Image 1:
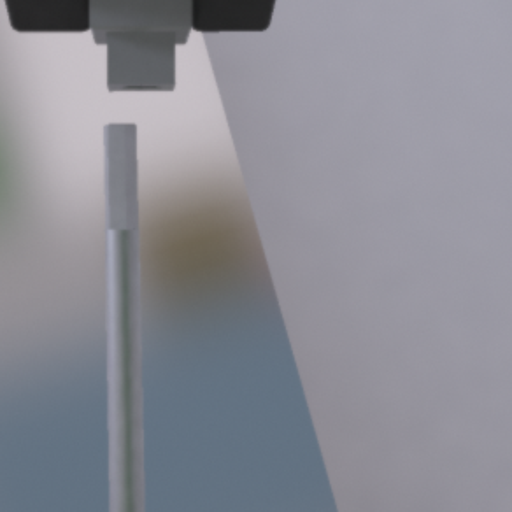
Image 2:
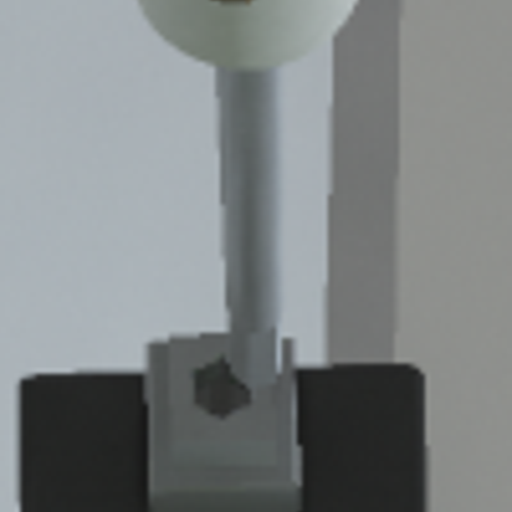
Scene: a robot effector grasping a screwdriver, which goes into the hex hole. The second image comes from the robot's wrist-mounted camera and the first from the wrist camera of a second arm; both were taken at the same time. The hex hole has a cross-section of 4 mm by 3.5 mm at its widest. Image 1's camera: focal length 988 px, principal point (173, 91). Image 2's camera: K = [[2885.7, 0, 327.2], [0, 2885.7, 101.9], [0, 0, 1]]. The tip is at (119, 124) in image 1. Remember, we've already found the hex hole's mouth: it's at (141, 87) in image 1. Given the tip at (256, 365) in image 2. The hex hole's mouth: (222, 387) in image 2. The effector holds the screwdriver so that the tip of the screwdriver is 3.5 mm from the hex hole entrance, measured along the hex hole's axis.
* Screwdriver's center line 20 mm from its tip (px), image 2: (253, 240)
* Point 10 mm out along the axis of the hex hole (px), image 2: (221, 330)
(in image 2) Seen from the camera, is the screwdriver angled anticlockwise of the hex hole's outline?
No
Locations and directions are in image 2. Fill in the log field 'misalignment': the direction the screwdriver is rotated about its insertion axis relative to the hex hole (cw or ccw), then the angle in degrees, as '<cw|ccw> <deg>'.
cw 16
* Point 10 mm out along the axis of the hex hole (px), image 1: (141, 192)
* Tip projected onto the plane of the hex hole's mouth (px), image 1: (119, 88)
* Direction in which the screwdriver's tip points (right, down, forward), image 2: [-0.01, 0.42, 0.91]
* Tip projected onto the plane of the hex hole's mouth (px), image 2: (255, 385)
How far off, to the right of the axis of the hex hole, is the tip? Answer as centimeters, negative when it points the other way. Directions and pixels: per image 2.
0.21
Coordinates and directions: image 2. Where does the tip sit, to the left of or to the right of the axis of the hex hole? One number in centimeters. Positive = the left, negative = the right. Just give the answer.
-0.21
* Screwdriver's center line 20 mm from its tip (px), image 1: (124, 336)
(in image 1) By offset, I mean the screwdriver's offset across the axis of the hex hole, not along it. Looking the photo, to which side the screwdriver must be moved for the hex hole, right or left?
Right
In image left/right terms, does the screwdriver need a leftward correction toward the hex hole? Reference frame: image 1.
No
